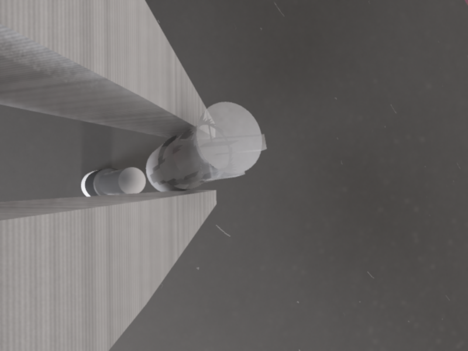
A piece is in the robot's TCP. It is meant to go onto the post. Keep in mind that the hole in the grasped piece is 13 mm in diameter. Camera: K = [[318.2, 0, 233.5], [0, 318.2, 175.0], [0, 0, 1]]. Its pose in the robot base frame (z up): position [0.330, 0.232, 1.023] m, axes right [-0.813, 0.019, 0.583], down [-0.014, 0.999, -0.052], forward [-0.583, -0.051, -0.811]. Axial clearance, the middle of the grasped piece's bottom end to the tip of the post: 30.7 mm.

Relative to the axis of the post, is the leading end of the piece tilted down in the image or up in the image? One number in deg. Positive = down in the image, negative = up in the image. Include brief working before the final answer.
Leading end at x=170, y=169
50 mm back along its center line: x=224, y=140
If it were straight, that would be at x=248, y=157
The difference has a component of 19.2 px up in the image
At about 3.8 px/mm, that's 19.2 / 3.8 = 5.1 mm
Its rear end leans asin(5.1 / 50) = 6° that way, so its leading end points down in the image
Final answer: 6
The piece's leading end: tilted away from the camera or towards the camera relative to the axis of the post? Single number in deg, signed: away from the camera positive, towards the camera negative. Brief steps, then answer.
If it were straight, the piece would be seen about 25° from end-on
It's seen about 18° from end-on
Its rear end leans 25 - 18 = 7° towards the camera, so its leading end points away from the camera
Final answer: 7
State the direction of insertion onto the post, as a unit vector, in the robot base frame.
[0.00, 0.00, -1.00]
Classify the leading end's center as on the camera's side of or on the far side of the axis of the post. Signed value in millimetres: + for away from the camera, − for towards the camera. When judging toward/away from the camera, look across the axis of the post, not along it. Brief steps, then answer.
Leading end at x=170, y=169, post at x=132, y=180
Gap along the axis ≈ 30.7 mm
Pushed straight on, it lands at x=143, y=174
Its miss has a component of 11.7 px away from the camera
Scale that way ≈ 2.1 px/mm
Offset = 11.7 / 2.1 = 5.6 mm
Final answer: 5.6
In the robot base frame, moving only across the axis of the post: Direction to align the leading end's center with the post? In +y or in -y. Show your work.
Move down in the image ≈ 2.5 mm, along [-0.15, 0.99, 0.00]
Move away from the camera ≈ -5.6 mm, along [-0.99, -0.15, 0.00]
y: 2.5 × 0.99 + -5.6 × -0.15 = 3.3 mm
Final answer: +y
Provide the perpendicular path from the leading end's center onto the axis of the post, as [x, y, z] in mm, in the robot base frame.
[5.1, 3.3, 0.0]
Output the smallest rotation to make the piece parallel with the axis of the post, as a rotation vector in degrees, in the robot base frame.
[-5, -8, 0]
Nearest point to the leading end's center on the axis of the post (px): x=158, y=177
